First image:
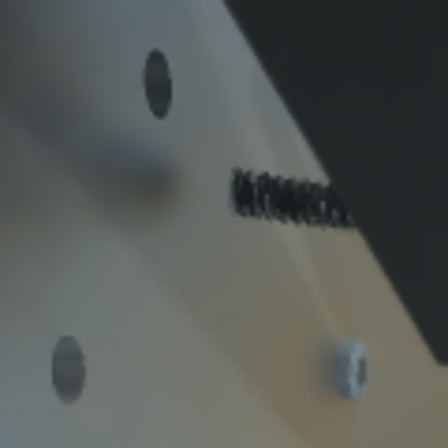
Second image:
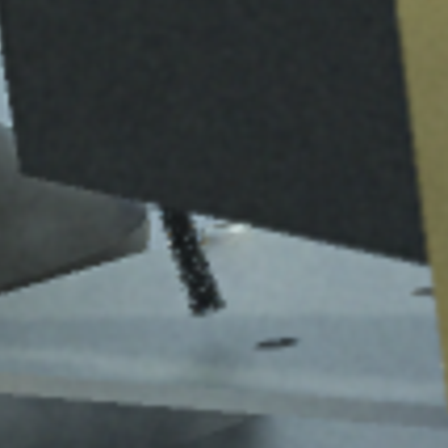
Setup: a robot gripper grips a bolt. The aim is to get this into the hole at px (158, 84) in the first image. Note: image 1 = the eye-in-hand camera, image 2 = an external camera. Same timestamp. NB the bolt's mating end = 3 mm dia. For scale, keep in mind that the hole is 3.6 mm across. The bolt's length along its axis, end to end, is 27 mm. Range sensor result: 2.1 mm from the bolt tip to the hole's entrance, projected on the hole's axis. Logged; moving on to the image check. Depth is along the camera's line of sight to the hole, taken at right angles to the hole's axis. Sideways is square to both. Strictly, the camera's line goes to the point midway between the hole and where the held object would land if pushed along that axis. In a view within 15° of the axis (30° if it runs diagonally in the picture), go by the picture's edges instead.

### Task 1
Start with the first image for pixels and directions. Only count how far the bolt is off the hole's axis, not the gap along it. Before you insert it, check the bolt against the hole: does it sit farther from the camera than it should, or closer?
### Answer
Farther
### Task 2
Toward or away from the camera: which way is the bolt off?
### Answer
Away from the camera
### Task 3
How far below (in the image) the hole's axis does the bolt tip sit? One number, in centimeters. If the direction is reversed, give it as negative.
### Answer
0.5
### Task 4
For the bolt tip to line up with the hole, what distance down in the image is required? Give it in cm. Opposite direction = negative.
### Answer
-0.5
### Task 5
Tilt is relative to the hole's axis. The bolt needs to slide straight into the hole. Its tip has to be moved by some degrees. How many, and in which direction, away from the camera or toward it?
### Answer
12 degrees, away from the camera.
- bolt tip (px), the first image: (233, 191)
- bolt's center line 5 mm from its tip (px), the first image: (315, 204)
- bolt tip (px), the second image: (209, 312)
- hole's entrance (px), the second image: (275, 344)
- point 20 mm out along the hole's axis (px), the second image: (240, 88)
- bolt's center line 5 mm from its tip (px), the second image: (188, 252)
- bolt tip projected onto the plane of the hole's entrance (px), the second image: (213, 338)
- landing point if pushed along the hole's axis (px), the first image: (200, 187)
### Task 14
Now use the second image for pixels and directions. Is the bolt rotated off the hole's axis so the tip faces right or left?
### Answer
right
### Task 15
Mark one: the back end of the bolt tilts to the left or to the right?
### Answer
left
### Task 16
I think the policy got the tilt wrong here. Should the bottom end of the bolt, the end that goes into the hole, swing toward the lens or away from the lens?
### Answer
away
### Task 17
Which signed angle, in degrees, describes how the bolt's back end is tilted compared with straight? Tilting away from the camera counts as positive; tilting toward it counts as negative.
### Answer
+3°
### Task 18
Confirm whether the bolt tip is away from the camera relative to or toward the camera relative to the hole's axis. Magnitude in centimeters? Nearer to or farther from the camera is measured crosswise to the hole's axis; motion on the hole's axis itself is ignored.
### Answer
0.6 cm away
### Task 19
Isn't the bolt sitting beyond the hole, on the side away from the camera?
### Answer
Yes
